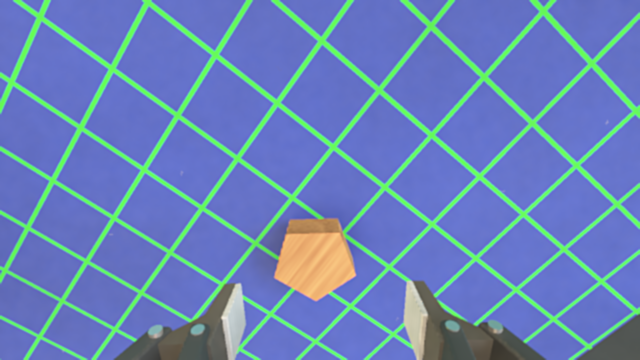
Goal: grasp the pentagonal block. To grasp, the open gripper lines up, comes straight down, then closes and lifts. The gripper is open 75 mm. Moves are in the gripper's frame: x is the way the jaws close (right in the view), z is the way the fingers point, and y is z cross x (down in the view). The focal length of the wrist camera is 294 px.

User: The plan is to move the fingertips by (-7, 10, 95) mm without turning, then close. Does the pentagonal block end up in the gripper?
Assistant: Yes

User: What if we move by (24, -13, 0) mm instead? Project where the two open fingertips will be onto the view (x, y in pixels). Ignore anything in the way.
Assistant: (292, 279) and (459, 276)

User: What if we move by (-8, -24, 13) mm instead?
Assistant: (229, 244) and (384, 241)

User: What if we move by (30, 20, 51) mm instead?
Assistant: (312, 273) and (427, 271)

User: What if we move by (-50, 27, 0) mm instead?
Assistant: (147, 350) and (299, 347)

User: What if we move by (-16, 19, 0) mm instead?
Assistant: (215, 336) and (370, 334)

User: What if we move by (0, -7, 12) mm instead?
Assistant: (248, 275) and (399, 272)

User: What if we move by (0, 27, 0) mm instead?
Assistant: (249, 349) and (401, 347)
